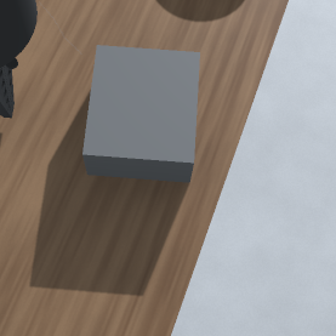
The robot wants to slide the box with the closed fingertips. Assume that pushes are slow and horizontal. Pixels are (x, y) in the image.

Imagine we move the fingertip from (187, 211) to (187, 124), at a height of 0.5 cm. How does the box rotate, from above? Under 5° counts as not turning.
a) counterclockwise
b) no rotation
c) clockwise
a
